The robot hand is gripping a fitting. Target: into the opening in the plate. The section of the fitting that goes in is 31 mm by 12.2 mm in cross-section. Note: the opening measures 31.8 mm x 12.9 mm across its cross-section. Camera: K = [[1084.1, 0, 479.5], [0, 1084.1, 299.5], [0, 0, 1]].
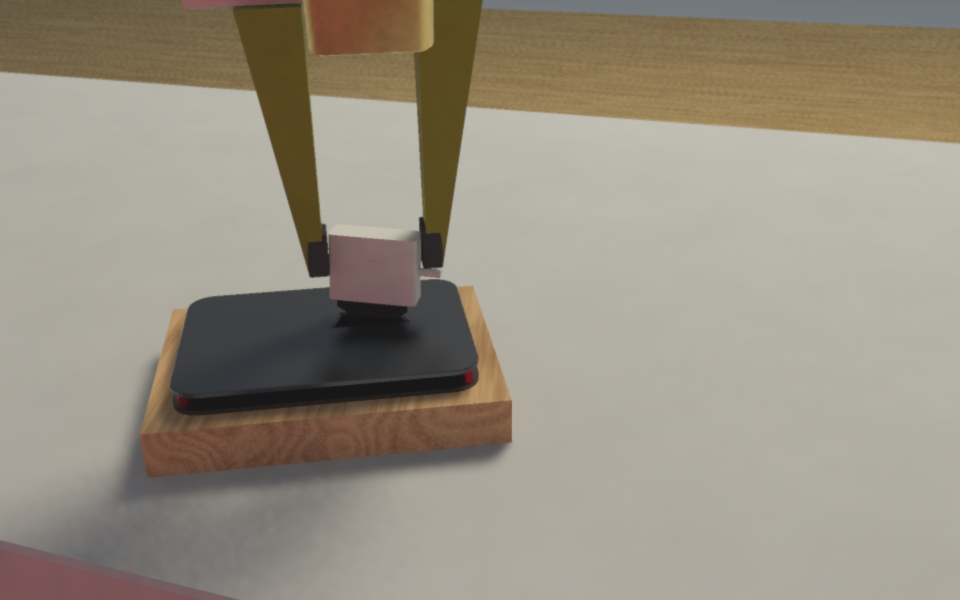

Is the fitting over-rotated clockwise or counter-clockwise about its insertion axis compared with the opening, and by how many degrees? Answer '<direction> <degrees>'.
clockwise 16.3
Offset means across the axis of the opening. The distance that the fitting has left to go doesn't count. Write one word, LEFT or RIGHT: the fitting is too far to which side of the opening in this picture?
RIGHT
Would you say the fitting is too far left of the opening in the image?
No
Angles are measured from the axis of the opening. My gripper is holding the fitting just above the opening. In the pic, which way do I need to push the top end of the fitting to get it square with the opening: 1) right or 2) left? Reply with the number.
2
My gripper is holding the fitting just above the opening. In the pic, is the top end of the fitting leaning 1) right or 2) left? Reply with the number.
1
